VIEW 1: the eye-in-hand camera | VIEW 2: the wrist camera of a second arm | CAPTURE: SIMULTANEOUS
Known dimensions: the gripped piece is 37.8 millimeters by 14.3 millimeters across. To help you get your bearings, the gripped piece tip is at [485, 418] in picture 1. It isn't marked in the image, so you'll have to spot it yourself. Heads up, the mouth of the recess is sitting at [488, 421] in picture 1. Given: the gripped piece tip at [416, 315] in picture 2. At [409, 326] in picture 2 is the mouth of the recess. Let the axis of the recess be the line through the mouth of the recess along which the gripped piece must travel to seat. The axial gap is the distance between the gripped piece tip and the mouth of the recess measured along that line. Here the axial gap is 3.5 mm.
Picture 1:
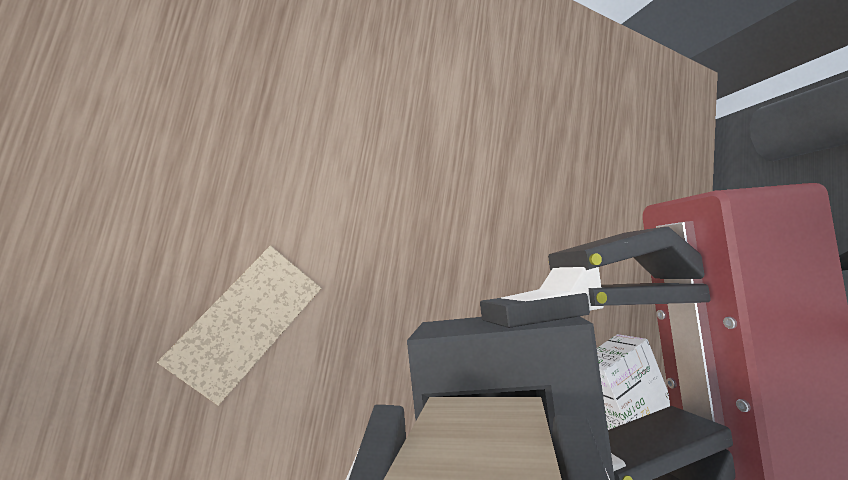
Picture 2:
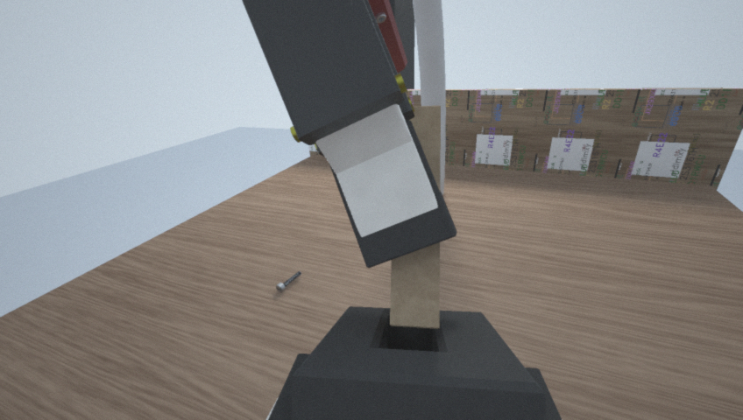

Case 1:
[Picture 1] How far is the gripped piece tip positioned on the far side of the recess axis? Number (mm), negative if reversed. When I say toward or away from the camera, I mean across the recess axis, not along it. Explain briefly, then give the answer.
Picture 1: tip at [485, 418], recess at [488, 421]
Picture 2: tip at [416, 315], recess at [409, 326]
Let g be the gap along the axis, d the offset away from picture 1's camera, and s the offset to the right in picture 1
s ≈ -1.1 mm
In picture 1 it looks -0.9 mm out along the axis: 0.37 g + 0.93 d + 0.01 s = -0.9
In picture 2 it looks 3.6 mm out along the axis: 0.96 g + 0.02 d - 0.28 s = 3.6
Solving: g = 3.5 mm, d = -2.3 mm
=> -2.3

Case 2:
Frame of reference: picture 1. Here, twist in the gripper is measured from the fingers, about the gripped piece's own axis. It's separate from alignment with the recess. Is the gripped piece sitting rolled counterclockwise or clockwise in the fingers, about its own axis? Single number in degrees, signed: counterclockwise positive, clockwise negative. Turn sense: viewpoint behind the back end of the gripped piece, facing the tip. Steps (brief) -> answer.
Across its tip, its midline runs from [432, 417] to [541, 418]
Square in the fingers, that would run from [432, 413] to [541, 423]
So it's rolled about 5° counterclockwise
=> +5

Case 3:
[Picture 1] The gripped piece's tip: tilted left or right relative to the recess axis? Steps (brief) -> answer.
Tip at [485, 418]
30 mm back along its center line: [479, 463]
If it were straight, that would be at [487, 463]
The difference has a component of 8.3 px left
At about 3.8 px/mm, that's 8.3 / 3.8 = 2.2 mm
Its back end leans asin(2.2 / 30) = 4° that way, so its tip points right
=> right

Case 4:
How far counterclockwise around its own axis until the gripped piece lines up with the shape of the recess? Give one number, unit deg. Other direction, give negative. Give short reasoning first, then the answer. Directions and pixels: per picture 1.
Across its tip, its midline runs from [432, 417] to [541, 418]
Matched to the recess, that would run from [432, 419] to [541, 416]
So it's rolled about 2° clockwise
=> +2
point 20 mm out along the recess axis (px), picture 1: [490, 448]
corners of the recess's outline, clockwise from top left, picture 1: [427, 399], [545, 391], [552, 444], [433, 450]
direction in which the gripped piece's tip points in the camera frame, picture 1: [0.21, 0.04, 0.98]
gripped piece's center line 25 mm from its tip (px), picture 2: [417, 243]
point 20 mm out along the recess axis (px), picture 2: [409, 267]
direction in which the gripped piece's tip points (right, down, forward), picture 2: [-0.03, 0.99, -0.11]
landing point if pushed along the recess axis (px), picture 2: [416, 325]
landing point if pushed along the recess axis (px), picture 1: [485, 414]

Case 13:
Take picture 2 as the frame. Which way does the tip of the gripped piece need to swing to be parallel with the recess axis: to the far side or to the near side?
far side

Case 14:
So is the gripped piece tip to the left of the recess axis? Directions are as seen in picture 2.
no

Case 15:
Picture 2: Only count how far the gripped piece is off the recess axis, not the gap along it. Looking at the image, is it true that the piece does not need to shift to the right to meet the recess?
Yes
